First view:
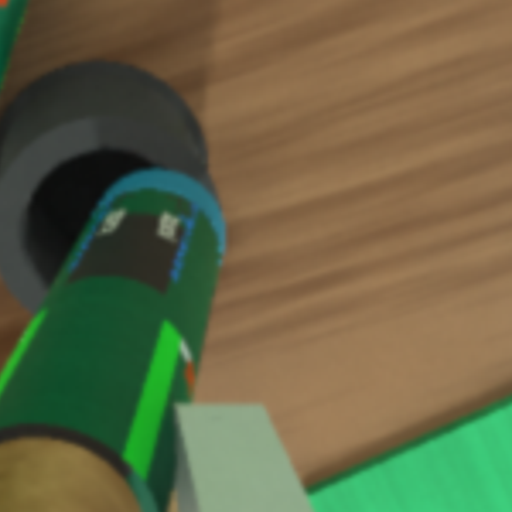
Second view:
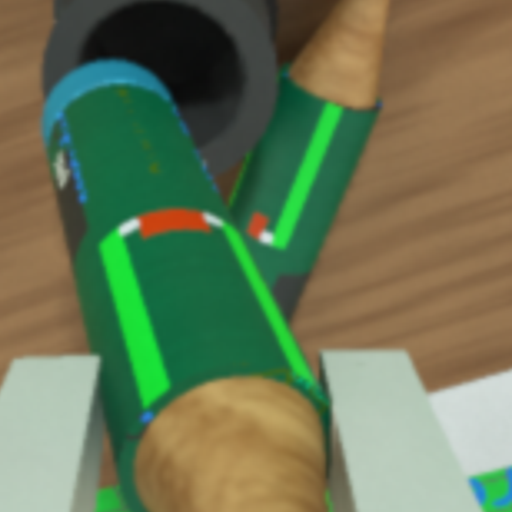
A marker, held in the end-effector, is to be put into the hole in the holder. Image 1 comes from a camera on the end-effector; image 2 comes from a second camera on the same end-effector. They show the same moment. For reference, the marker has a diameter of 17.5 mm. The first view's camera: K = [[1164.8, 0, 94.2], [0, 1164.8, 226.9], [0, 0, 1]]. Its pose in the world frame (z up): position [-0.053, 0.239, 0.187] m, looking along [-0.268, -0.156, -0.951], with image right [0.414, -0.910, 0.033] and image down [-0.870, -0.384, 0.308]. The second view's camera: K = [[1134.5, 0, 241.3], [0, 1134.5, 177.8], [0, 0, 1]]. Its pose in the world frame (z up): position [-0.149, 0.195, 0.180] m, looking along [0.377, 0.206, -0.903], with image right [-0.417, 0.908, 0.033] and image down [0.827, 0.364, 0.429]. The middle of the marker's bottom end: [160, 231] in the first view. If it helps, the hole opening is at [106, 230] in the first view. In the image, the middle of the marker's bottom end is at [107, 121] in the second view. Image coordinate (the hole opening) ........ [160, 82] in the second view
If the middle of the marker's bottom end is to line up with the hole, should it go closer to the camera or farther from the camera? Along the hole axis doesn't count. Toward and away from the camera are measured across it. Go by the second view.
closer
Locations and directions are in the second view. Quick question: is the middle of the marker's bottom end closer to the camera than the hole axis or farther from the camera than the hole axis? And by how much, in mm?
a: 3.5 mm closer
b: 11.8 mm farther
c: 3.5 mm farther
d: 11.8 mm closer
c
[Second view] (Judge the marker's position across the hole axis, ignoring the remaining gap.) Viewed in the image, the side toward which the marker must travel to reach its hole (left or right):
Right
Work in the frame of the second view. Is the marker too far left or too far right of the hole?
left
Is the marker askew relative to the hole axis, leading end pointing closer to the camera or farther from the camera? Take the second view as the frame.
farther
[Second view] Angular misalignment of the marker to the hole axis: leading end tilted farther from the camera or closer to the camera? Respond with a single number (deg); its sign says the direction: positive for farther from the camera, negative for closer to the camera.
2
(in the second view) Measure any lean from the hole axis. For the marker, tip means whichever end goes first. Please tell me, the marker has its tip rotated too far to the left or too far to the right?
Too far to the left.
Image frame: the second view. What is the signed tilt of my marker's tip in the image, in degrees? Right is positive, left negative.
-12°
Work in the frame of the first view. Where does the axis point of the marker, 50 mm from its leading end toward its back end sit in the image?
[94, 401]
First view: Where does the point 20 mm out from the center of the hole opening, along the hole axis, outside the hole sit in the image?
[113, 281]
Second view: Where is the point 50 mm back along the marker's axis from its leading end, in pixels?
[179, 317]
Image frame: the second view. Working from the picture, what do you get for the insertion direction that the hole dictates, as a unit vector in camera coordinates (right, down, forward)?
[-0.03, -0.43, 0.90]
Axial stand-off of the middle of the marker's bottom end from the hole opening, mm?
7.8 mm
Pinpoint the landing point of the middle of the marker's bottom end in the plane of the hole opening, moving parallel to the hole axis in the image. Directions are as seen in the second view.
[111, 99]
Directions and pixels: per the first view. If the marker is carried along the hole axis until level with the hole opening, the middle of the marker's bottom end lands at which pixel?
[155, 213]
